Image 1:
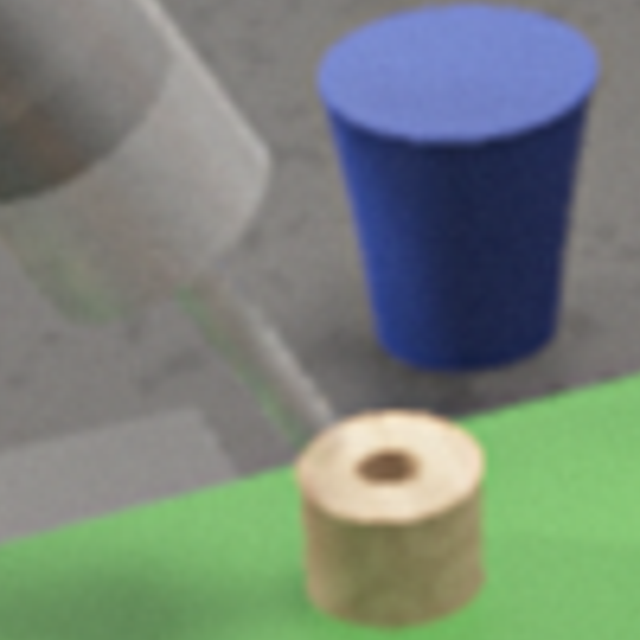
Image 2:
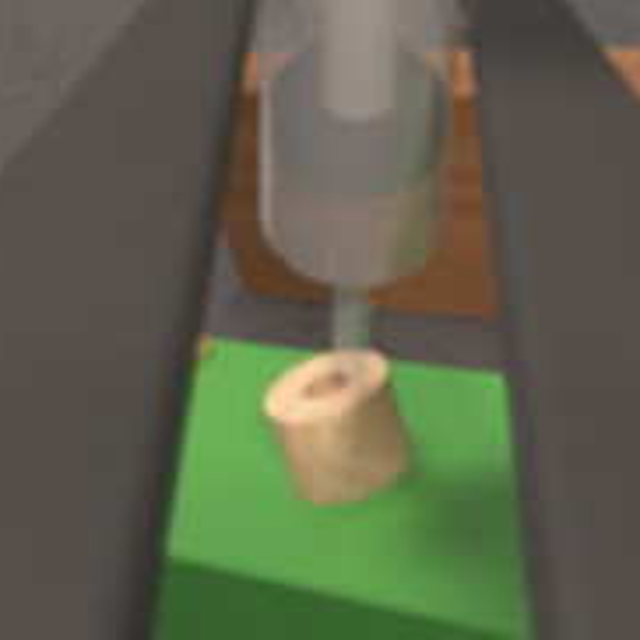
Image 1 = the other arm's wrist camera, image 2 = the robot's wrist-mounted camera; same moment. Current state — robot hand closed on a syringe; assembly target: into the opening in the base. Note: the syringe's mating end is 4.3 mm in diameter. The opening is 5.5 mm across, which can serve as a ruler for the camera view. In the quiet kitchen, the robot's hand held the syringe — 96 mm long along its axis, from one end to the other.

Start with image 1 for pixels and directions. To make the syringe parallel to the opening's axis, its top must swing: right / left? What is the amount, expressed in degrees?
right, 28.6 degrees
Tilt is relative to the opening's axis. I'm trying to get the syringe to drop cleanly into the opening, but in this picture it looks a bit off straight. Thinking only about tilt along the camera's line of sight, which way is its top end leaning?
Toward the camera
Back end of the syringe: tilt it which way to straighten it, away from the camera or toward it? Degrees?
Away from the camera, 2.6°
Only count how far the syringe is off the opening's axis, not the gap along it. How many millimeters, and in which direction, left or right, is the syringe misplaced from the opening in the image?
4 mm, left
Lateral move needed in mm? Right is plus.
4 mm
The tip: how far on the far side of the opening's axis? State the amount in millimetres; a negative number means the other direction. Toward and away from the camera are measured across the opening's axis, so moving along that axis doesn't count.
-2
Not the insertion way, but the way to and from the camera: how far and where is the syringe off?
2 mm too close to the camera
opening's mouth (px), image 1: [389, 467]
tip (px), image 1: [329, 450]
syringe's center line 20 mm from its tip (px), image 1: [180, 258]
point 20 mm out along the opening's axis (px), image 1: [375, 233]
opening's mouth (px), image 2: [325, 385]
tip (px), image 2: [350, 365]
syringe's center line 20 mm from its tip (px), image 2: [354, 235]
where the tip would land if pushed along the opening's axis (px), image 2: [358, 389]
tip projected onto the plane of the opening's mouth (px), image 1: [331, 482]
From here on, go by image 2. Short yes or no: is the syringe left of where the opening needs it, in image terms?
No
